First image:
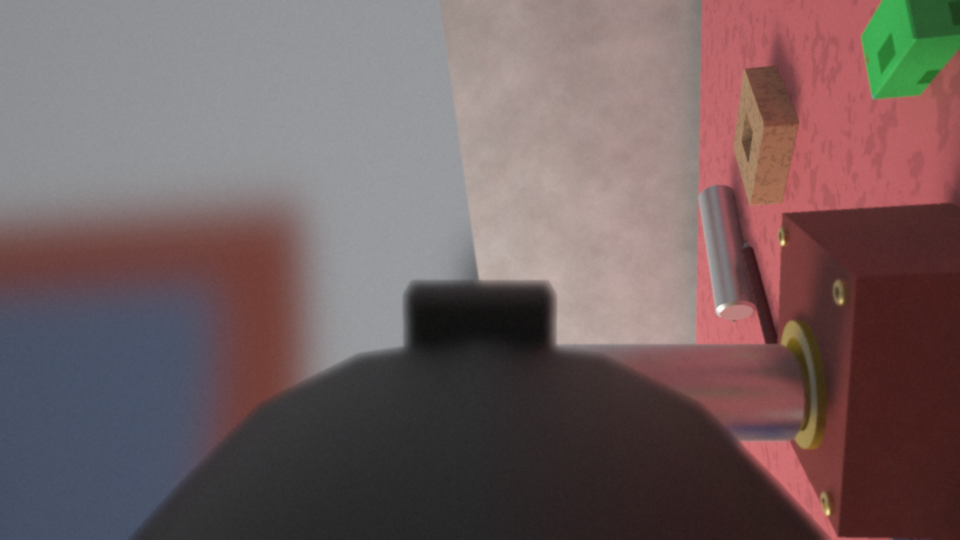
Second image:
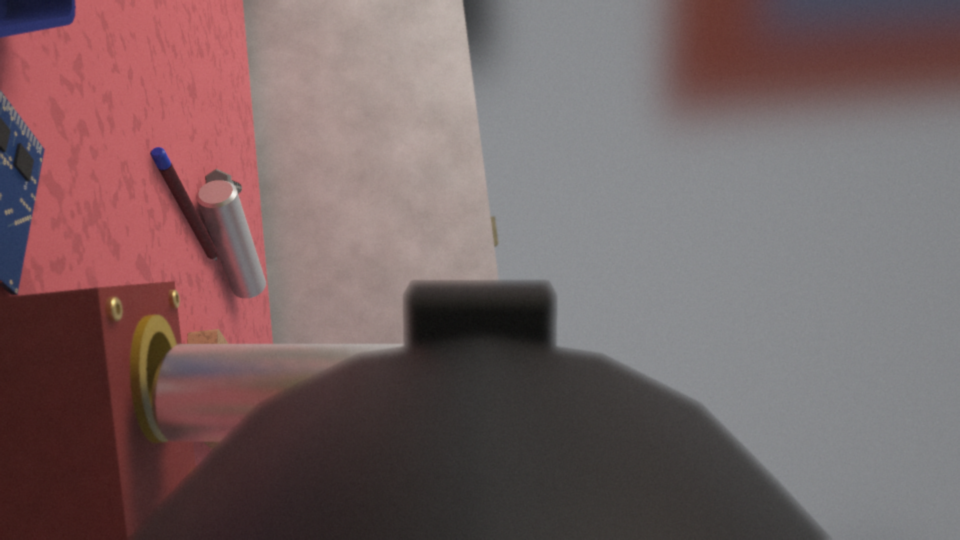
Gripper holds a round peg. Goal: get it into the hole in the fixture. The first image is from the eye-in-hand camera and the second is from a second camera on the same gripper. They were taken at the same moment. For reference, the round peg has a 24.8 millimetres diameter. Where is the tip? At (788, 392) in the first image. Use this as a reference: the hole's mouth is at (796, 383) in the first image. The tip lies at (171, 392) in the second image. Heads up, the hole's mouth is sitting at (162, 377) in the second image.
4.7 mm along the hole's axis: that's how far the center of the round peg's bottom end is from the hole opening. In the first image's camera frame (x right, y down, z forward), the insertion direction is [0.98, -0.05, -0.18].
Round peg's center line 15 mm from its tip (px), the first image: (730, 392)
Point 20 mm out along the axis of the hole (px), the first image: (719, 384)
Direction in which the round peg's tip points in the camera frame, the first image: [1.00, 0.00, 0.00]
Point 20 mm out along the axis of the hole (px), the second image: (239, 367)
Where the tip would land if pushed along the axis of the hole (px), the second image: (152, 394)
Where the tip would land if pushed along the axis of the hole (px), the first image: (808, 391)
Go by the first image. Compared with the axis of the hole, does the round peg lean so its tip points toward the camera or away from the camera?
Away
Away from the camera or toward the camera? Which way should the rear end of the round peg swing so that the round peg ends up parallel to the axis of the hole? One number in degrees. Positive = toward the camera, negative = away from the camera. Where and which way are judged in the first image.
-11
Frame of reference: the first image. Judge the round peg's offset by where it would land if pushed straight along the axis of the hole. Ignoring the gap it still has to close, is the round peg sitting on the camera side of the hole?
Yes
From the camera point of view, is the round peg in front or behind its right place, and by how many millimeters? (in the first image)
In front, 10 mm
